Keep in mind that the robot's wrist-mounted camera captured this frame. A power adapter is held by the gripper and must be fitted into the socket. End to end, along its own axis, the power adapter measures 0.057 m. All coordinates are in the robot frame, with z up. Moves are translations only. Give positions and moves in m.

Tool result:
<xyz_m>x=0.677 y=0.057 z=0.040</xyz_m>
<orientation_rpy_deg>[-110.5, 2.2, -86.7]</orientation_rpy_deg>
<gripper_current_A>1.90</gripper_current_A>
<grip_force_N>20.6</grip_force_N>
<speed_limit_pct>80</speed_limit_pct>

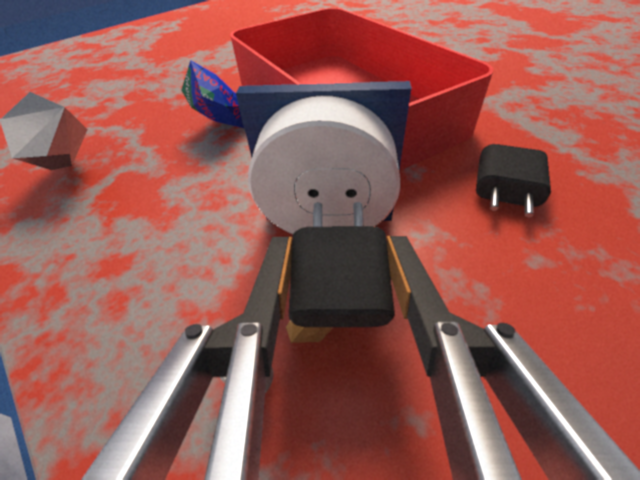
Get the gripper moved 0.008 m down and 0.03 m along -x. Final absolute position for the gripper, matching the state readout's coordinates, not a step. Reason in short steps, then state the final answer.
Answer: Now at x=0.677 y=0.057 z=0.040
Move by x=-0.030 y=0.000 z=-0.008
x: 0.677 - 0.030 = 0.647
y: 0.057 + 0.000 = 0.057
z: 0.040 - 0.008 = 0.032
Answer: x=0.647 y=0.057 z=0.032

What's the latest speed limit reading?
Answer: 80%
